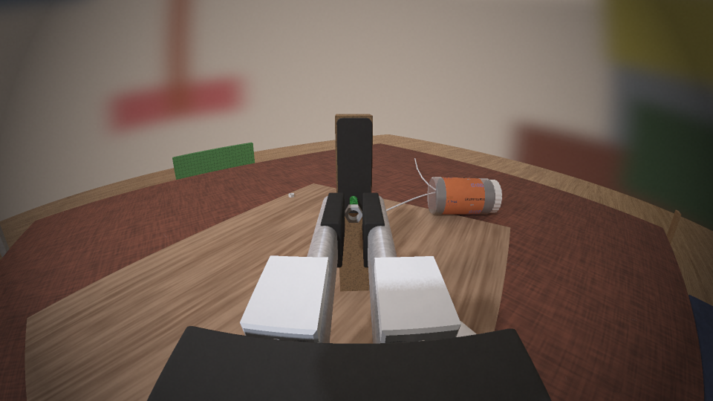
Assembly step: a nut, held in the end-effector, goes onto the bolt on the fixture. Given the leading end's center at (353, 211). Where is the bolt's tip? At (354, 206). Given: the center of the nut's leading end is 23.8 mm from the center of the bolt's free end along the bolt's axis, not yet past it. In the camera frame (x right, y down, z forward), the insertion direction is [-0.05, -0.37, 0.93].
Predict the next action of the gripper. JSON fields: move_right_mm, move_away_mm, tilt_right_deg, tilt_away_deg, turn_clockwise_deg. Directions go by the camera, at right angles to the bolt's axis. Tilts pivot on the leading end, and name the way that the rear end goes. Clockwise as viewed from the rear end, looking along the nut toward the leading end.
{"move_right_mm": 0.9, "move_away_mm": 6.5, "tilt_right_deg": 1, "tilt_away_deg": 1, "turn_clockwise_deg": 0}
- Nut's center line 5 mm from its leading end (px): (353, 215)
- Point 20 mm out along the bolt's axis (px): (355, 218)
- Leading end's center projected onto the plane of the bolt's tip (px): (352, 197)
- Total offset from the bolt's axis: 6.6 mm
